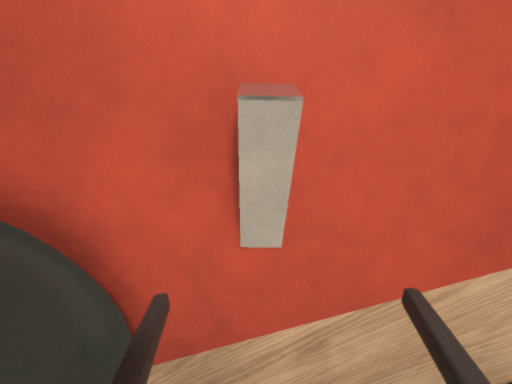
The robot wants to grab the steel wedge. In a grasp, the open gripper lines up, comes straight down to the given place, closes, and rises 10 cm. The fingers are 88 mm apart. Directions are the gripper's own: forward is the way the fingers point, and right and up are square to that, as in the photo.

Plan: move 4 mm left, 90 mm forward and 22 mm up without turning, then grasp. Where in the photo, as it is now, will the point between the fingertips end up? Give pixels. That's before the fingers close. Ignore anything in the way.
(265, 158)

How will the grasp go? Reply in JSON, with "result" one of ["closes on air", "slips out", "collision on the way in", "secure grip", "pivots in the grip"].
{"result": "secure grip"}
